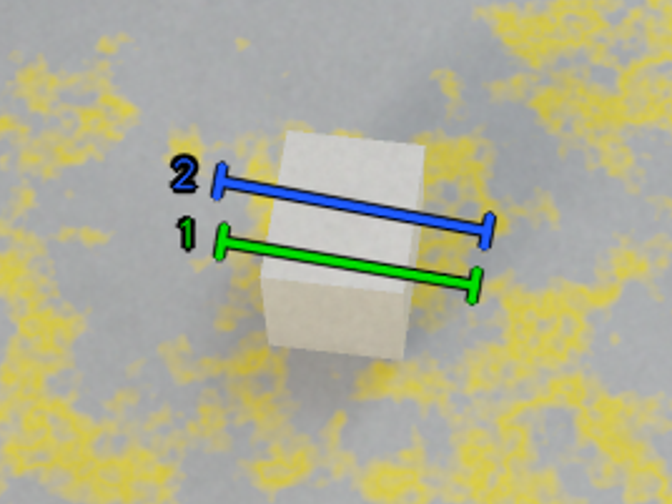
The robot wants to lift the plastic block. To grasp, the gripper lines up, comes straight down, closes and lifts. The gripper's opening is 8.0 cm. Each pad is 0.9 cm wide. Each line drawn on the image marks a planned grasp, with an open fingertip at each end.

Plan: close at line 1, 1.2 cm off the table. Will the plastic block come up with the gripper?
Yes
